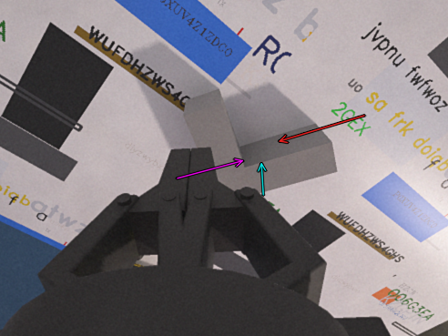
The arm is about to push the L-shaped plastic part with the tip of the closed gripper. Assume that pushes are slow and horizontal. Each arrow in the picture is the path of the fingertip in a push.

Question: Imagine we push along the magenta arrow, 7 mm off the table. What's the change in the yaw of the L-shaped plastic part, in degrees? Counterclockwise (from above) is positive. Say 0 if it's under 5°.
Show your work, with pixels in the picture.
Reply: The push goes from (177, 178) to (242, 160).
In the picture, it goes mostly right.
The center of mass is at (249, 152). Projected to the push's height, it's at (247, 146).
The push's line passes below the center of mass.
Pushing right, below the center of mass, turns it counterclockwise.
Answer: 14
